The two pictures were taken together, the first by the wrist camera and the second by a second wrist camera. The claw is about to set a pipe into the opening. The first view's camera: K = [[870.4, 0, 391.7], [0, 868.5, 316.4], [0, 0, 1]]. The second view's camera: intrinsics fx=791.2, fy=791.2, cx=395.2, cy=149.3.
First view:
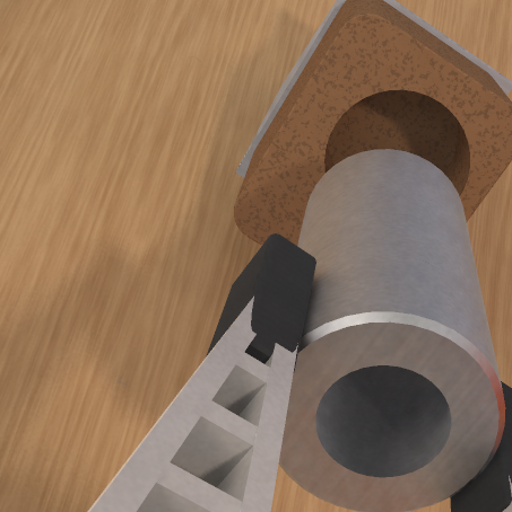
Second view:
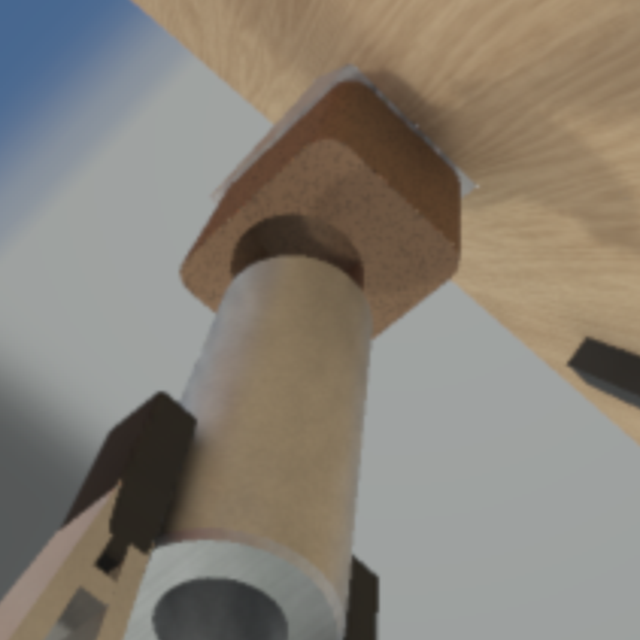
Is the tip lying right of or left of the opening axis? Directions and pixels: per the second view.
Right
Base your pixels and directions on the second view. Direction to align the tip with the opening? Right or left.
Left
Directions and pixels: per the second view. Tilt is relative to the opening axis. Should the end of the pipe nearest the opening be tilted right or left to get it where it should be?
right
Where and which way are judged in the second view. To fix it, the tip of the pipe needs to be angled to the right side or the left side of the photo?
It needs to be angled to the right side.
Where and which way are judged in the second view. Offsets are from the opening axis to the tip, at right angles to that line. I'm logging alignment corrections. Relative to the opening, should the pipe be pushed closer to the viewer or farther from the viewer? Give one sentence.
It should be pushed farther from the viewer.
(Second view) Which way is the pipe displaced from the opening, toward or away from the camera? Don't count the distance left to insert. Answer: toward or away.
toward
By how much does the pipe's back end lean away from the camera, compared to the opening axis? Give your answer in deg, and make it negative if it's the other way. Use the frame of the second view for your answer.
-2.2
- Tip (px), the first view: [384, 227]
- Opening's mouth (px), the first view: [397, 163]
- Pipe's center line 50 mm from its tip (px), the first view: [384, 334]
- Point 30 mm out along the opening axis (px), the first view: [404, 201]
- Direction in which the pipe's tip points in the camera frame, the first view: [0.00, -0.47, 0.88]
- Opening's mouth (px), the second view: [297, 273]
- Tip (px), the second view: [296, 323]
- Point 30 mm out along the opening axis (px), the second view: [273, 341]
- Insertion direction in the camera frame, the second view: [0.08, -0.40, 0.92]
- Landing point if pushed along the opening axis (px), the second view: [316, 258]
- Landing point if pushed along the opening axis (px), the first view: [380, 187]
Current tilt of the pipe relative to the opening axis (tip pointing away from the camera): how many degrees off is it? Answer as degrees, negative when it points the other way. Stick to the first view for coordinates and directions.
-1.5
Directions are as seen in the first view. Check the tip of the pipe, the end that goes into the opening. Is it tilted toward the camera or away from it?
Toward the camera
